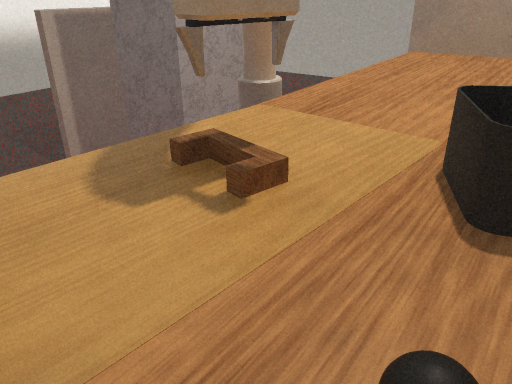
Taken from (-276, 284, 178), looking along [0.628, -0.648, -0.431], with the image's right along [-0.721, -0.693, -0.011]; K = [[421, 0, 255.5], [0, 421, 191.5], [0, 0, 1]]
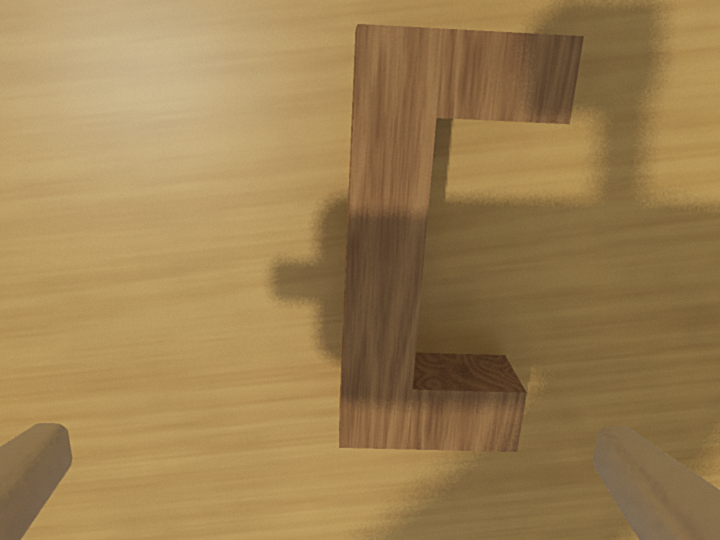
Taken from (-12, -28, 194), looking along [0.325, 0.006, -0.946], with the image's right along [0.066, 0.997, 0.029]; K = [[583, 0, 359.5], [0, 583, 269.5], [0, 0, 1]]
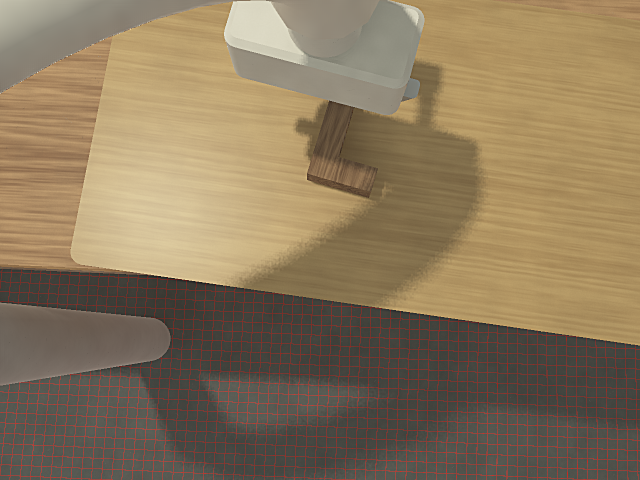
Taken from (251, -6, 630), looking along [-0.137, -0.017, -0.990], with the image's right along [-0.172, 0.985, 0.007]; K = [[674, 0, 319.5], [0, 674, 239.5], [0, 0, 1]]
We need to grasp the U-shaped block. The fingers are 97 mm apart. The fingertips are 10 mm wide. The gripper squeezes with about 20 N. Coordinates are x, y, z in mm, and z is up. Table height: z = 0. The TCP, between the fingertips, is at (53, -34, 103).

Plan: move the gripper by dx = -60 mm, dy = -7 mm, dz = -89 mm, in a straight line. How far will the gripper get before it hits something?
About 93 mm
